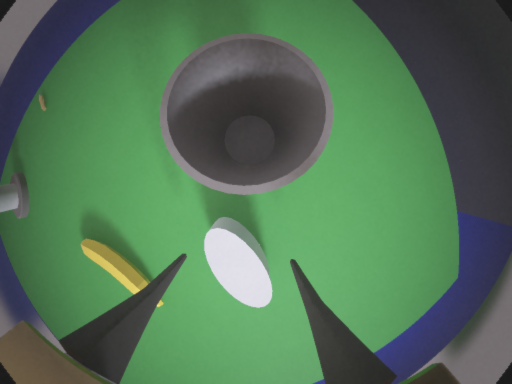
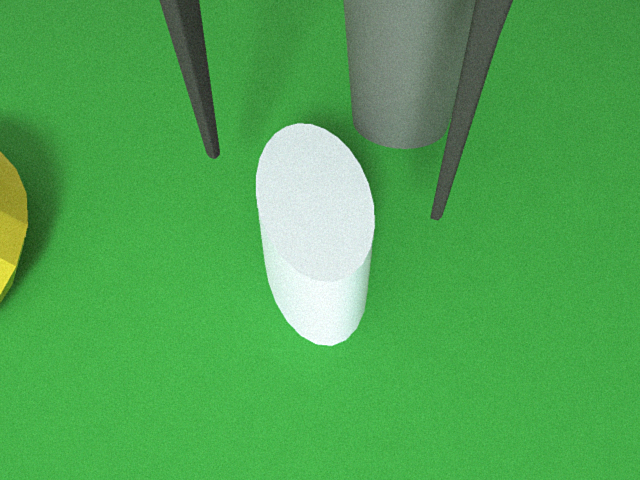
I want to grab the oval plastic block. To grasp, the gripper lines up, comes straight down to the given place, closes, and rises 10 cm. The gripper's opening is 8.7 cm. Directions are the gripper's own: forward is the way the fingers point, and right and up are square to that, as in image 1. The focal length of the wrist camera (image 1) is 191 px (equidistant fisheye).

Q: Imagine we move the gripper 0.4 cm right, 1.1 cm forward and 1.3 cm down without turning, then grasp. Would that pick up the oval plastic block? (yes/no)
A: yes

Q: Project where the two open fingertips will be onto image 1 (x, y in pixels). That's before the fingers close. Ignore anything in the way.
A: (195, 263) and (290, 268)

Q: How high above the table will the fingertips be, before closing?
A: 2.0 cm
